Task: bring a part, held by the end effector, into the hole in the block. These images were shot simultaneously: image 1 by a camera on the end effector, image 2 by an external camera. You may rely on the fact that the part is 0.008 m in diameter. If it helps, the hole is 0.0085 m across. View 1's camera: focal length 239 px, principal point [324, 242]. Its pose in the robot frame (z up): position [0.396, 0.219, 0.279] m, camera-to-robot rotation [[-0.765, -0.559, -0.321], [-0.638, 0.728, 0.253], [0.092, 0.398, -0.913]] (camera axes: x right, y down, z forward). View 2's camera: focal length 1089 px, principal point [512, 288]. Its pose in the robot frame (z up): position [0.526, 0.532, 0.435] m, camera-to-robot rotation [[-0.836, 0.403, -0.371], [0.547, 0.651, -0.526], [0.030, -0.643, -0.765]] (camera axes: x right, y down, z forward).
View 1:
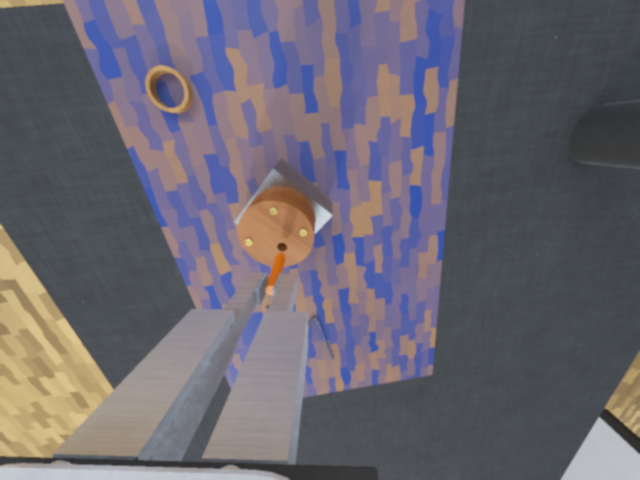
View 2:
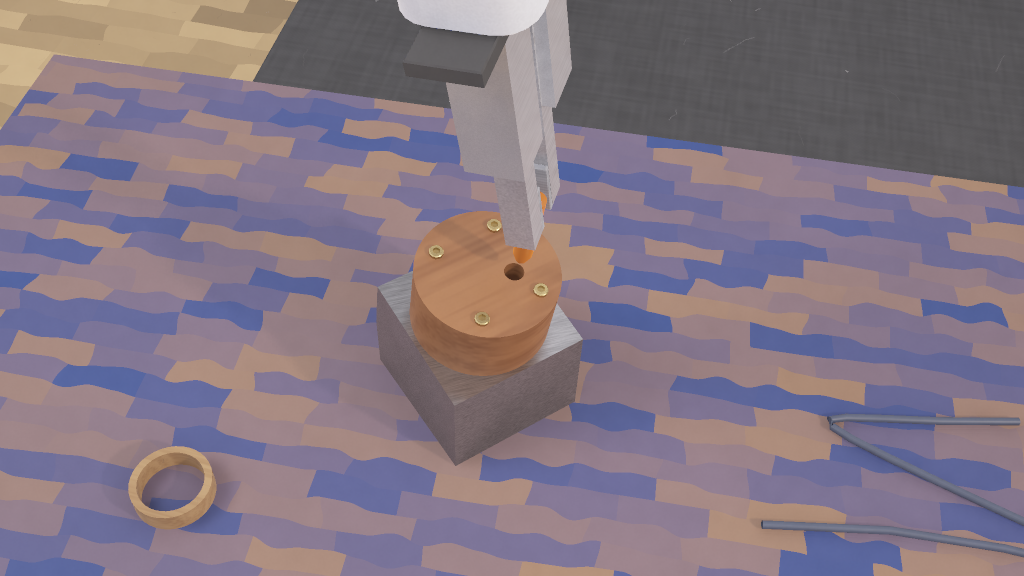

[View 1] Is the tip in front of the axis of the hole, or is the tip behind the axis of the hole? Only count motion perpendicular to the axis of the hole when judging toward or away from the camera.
behind

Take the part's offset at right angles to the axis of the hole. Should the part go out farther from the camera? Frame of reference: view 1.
No
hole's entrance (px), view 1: [282, 247]
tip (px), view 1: [281, 254]
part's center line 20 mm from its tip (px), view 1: [276, 270]
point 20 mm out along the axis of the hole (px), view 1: [277, 261]
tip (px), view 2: [521, 258]
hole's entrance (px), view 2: [514, 271]
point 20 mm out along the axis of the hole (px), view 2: [520, 244]
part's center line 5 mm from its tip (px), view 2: [522, 252]
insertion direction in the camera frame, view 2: [-0.12, 0.52, 0.84]
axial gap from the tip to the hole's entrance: 9.2 mm
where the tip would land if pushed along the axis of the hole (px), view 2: [518, 271]
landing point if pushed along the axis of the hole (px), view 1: [283, 248]
